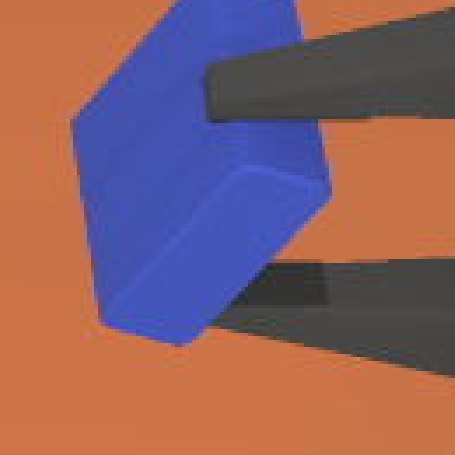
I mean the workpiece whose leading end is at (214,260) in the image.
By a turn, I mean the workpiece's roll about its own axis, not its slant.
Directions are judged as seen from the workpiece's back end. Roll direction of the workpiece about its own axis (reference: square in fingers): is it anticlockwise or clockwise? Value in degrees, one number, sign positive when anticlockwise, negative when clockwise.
24.6

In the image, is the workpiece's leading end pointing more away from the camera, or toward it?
Toward

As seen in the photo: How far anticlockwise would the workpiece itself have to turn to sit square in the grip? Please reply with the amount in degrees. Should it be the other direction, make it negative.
24.6

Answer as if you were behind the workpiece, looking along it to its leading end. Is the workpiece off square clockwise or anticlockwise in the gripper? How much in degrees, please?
24.6° anticlockwise
